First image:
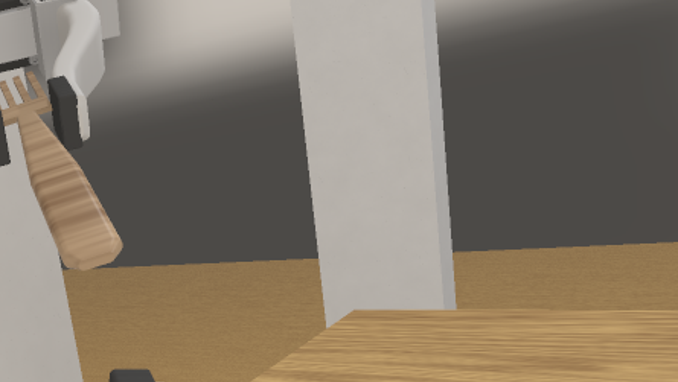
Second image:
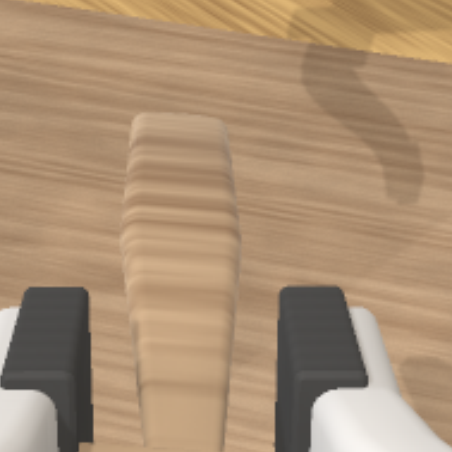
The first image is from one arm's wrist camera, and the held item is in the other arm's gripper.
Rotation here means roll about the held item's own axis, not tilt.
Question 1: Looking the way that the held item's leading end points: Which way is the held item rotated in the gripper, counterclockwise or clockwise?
Clockwise
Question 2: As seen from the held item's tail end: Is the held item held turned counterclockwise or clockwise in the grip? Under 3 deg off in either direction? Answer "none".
Clockwise
